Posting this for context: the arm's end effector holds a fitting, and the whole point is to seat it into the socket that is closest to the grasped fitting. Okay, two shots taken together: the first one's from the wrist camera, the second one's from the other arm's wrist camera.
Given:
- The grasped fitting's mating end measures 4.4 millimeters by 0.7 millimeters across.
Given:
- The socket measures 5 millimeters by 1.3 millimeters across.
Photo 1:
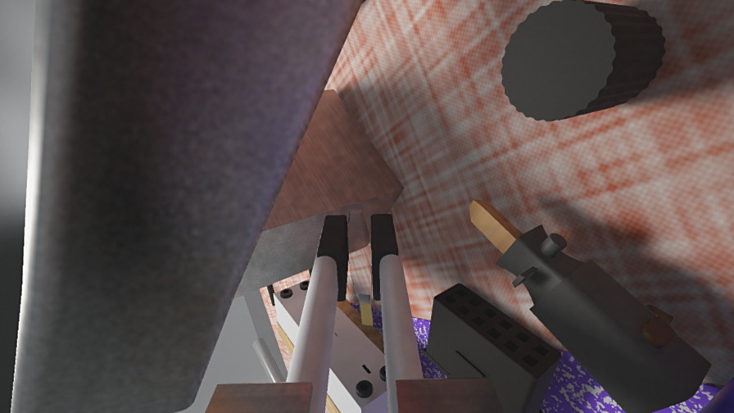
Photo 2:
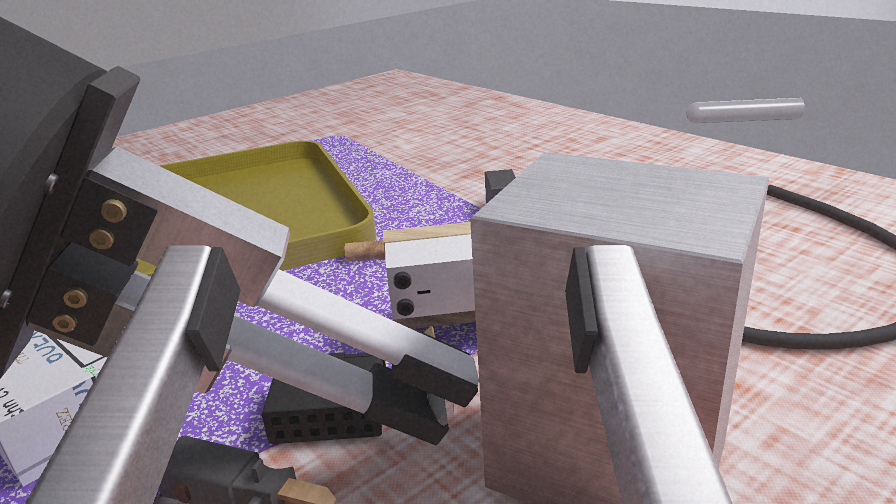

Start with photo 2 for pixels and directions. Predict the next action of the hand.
Tilt the fitting's back end 3° away from the camera, pivoting on its tip. Roll it 38° clockwise, as seen from its back end. Shift the fitting 0.6 mm right and 0.9 mm toward the camera. Then slide it straight in.
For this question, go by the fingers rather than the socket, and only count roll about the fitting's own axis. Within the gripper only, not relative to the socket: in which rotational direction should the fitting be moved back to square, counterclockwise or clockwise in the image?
Counterclockwise
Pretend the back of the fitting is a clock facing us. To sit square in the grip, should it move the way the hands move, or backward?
It should move backward, 16°.
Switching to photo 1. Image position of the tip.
(367, 324)
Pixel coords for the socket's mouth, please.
(366, 369)
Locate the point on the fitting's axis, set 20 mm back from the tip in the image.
(363, 283)
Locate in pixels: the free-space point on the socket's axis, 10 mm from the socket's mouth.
(365, 351)
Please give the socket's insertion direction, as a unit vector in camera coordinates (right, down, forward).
[0.02, 0.91, 0.41]
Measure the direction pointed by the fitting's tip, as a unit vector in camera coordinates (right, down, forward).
[0.09, 0.91, 0.41]
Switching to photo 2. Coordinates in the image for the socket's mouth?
(423, 292)
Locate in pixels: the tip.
(427, 330)
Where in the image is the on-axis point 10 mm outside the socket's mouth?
(425, 306)
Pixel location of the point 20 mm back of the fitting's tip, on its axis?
(433, 361)
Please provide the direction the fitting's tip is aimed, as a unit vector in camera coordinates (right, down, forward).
[-0.13, -0.41, 0.90]
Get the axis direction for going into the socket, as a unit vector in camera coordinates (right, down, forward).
[-0.10, -0.46, 0.88]
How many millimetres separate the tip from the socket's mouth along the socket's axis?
24.2 mm
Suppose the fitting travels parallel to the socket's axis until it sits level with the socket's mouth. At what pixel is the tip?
(422, 294)
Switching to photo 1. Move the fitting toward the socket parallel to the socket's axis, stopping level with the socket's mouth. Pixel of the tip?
(369, 368)
